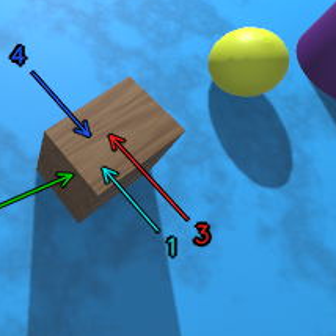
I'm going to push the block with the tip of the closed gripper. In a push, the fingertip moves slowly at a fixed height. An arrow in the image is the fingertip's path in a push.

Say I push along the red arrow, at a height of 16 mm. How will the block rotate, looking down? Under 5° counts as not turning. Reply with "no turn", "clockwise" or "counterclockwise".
counterclockwise
